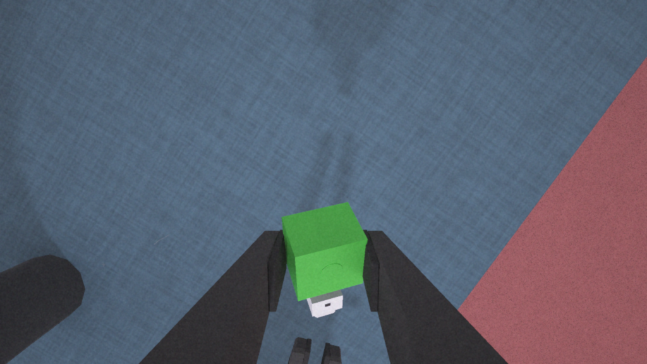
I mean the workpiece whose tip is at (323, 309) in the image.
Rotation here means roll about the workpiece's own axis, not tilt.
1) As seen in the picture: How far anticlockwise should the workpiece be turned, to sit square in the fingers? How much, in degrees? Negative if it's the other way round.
-18
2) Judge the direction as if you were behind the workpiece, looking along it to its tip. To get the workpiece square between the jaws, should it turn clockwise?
Yes
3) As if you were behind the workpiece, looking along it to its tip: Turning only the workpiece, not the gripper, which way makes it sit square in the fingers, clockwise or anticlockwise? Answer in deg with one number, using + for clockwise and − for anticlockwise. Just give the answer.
18
